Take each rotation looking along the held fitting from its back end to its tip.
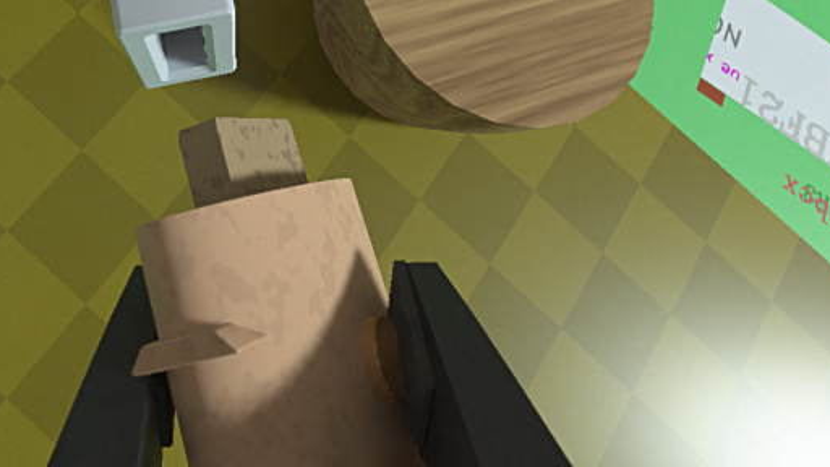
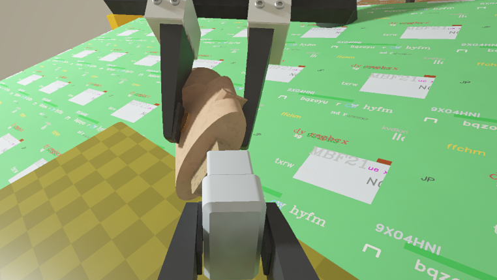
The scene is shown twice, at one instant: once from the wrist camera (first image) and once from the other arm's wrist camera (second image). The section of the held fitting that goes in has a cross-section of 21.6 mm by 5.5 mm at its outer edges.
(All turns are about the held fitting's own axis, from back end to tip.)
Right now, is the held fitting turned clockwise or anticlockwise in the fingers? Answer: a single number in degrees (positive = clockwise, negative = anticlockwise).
-28

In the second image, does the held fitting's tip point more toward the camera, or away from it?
Toward
